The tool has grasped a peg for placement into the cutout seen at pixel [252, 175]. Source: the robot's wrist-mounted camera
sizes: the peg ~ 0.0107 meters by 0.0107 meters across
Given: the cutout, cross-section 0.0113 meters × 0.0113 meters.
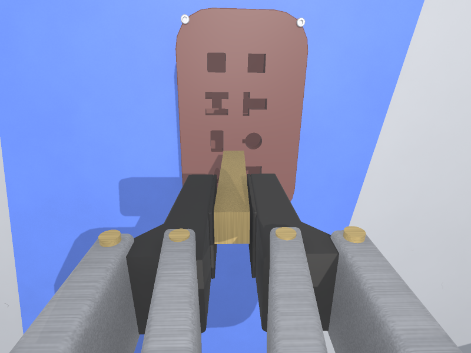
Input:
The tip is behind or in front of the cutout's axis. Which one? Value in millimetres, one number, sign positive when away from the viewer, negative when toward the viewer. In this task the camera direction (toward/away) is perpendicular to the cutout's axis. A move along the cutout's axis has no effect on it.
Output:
-18
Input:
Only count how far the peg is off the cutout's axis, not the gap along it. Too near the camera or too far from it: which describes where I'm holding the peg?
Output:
Too near the camera.
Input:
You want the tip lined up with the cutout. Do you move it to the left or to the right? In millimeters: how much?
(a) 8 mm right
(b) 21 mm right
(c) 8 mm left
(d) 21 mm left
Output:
a
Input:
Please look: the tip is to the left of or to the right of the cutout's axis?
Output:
left
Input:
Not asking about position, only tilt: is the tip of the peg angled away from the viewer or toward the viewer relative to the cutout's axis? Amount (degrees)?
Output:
away, 4 deg
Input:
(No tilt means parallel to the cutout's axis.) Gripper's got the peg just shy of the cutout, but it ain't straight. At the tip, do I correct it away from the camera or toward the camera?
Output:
Toward
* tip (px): (233, 160)
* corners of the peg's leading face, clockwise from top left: (223, 150), (244, 150), (244, 170), (224, 170)
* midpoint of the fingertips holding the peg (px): (232, 201)
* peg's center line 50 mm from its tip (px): (232, 197)
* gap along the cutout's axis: 18 mm
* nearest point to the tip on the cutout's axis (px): (256, 187)
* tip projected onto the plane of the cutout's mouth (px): (231, 150)
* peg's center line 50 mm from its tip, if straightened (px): (242, 202)
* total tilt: 5 deg
